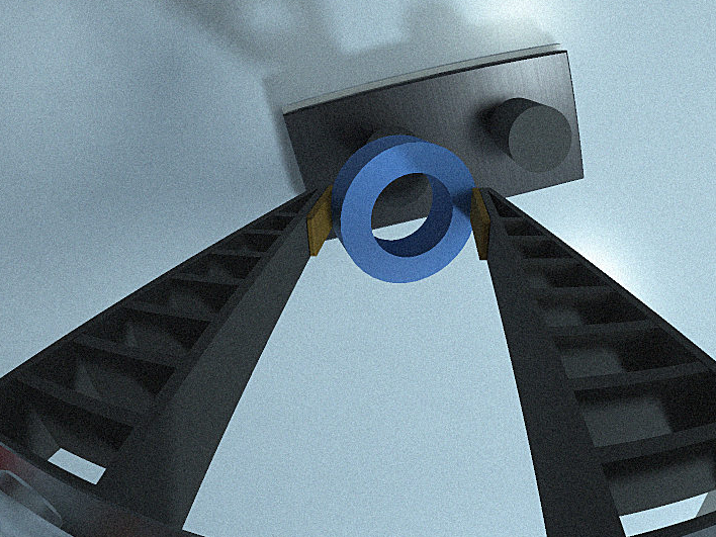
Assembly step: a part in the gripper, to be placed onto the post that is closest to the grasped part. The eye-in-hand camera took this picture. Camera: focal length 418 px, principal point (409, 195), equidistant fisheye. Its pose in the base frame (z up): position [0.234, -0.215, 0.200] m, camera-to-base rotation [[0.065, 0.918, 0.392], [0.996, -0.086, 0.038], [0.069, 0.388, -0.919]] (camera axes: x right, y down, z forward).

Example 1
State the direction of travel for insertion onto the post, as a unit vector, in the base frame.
[0.07, 0.01, -1.00]

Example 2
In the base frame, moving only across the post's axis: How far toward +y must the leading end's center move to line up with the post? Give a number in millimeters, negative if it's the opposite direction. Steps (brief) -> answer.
Move to the right ≈ 0.1 mm, along [0.02, 1.00, 0.01]
Move further from the camera ≈ -3.7 mm, along [1.00, -0.02, 0.07]
y: 0.1 × 1.0 + -3.7 × -0.02 = 0.2 mm
=> +0.2

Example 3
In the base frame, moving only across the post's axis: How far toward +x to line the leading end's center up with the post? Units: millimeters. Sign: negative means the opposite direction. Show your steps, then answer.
Move to the right ≈ 0.1 mm, along [0.02, 1.00, 0.01]
Move further from the camera ≈ -3.7 mm, along [1.00, -0.02, 0.07]
x: 0.1 × 0.02 + -3.7 × 1.0 = -3.7 mm
=> -3.7

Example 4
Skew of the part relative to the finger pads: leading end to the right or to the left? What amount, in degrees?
25° left

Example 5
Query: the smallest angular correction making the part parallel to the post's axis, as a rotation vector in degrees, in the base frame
[20, 0, 1]

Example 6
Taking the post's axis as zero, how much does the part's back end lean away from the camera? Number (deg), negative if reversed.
0

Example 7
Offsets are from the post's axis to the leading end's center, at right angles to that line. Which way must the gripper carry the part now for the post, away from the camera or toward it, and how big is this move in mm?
Toward the camera, 3.7 mm.

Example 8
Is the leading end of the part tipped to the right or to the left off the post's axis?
Left

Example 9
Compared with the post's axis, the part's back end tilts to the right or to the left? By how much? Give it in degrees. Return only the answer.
20° right

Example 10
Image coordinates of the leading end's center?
(396, 202)

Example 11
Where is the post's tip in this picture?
(394, 174)

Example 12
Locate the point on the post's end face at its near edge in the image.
(392, 139)

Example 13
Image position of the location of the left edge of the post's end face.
(359, 176)

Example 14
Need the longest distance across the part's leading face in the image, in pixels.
135

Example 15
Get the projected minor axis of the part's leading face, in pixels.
119

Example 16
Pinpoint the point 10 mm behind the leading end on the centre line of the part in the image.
(410, 214)

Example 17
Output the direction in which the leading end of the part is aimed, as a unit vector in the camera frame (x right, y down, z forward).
[-0.39, -0.27, 0.88]

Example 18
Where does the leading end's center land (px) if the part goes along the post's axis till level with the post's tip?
(394, 186)
